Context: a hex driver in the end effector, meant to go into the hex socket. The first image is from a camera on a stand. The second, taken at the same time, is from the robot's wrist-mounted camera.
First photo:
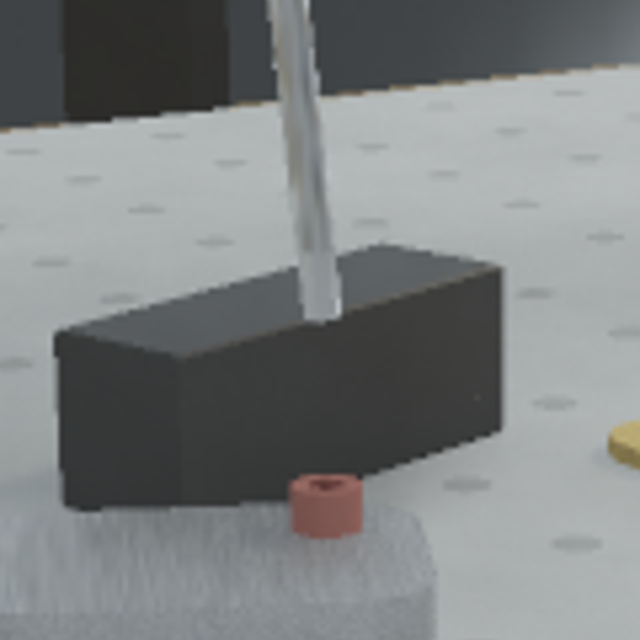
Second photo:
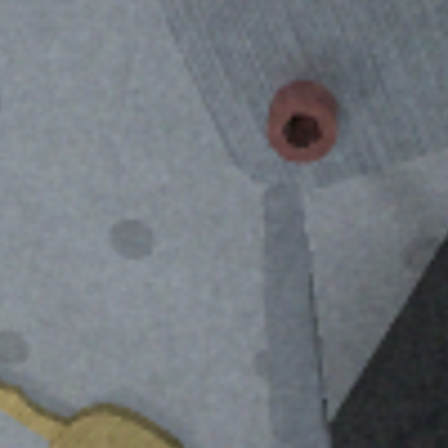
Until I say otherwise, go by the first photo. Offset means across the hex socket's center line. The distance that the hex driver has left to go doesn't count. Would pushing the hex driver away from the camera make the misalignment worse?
No
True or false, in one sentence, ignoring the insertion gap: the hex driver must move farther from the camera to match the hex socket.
True, it must move farther from the camera.
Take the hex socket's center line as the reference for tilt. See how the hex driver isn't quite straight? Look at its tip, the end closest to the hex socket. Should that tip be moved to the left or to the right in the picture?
Left
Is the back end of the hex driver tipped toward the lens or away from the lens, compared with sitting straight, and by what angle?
Away from the lens, 4.0°
